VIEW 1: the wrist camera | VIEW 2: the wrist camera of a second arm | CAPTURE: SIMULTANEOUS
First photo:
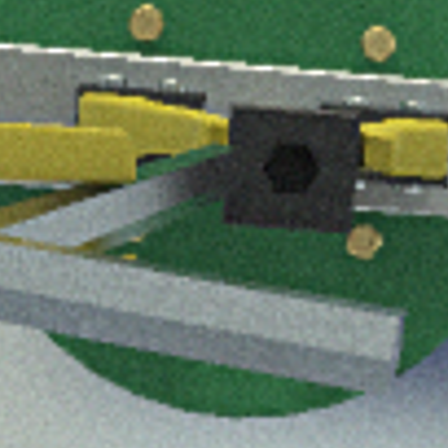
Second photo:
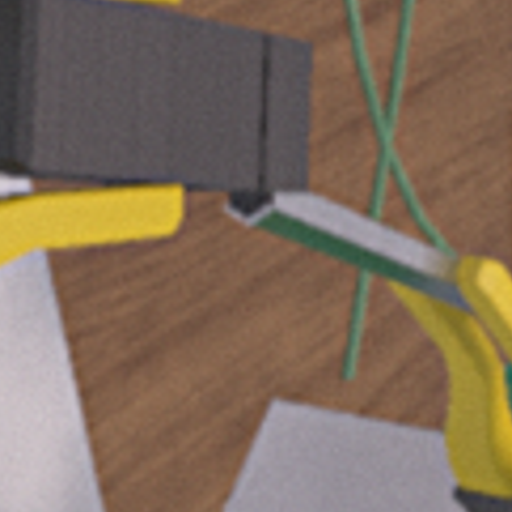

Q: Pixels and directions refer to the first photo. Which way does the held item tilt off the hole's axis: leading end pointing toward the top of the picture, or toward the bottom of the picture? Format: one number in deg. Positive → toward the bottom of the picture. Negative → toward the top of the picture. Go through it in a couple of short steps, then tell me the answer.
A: Leading end at (224, 168)
50 mm back along its center line: (80, 222)
If it were straight, that would be at (194, 186)
The difference has a component of 36.5 px toward the bottom of the picture
At about 13.83 px/mm, that's 36.5 / 13.83 = 2.6 mm
Its back end leans asin(2.6 / 50) = 3° that way, so its leading end points toward the top of the picture
Answer: -3
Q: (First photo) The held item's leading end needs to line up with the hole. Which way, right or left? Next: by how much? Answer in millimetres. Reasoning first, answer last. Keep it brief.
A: Leading end at (224, 168), hole at (291, 168)
Gap along the axis ≈ 0.5 mm
Pushed straight in, it lands at (224, 168)
Its miss has a component of 66.4 px left
Scale that way ≈ 10.22 px/mm
Offset = 66.4 / 10.22 = 6.5 mm
Answer: Right, 6.5 mm
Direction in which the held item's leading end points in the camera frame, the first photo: [0.09, -0.09, 0.99]
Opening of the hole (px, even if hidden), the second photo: (253, 118)
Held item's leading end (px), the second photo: (249, 193)
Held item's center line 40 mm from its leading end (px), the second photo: (428, 270)
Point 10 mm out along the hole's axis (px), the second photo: (312, 127)
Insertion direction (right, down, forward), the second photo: [-0.44, -0.09, -0.89]
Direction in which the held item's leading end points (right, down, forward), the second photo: [-0.37, -0.25, -0.89]
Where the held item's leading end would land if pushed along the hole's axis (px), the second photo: (246, 193)
